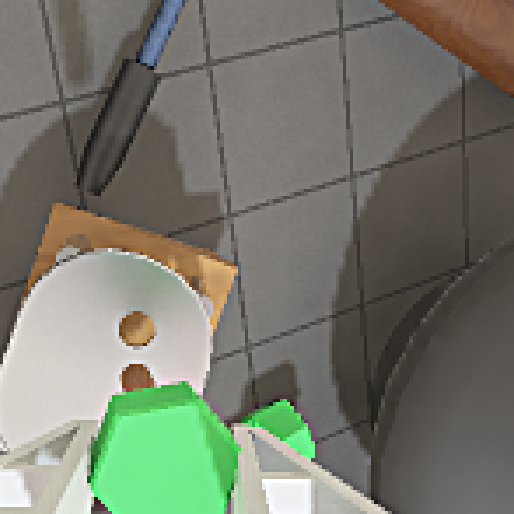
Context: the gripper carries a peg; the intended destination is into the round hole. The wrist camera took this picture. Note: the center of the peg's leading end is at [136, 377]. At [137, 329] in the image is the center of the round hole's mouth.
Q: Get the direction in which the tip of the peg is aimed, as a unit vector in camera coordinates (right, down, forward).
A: [-0.13, -0.22, 0.97]

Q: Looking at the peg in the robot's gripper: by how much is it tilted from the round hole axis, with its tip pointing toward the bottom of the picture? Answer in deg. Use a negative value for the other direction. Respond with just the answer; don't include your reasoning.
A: 2

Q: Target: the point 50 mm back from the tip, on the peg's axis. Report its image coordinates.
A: [167, 469]

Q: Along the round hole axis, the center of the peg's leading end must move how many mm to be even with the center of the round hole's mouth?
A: Can't tell exactly when looking along the axis: about 9 to 28 mm. A look from the side would help.

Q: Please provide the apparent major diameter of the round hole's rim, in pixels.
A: 37 px

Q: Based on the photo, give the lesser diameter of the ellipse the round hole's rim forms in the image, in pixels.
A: 36 px

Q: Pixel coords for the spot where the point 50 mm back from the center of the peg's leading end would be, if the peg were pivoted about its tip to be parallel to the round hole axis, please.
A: [133, 486]

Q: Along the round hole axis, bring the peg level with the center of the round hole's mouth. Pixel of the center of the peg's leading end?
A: [136, 347]

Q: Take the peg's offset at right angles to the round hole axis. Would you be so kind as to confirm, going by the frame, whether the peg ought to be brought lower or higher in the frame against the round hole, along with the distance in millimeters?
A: Higher, 3.1 mm

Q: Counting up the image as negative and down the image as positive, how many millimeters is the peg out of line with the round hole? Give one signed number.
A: +3.1 mm
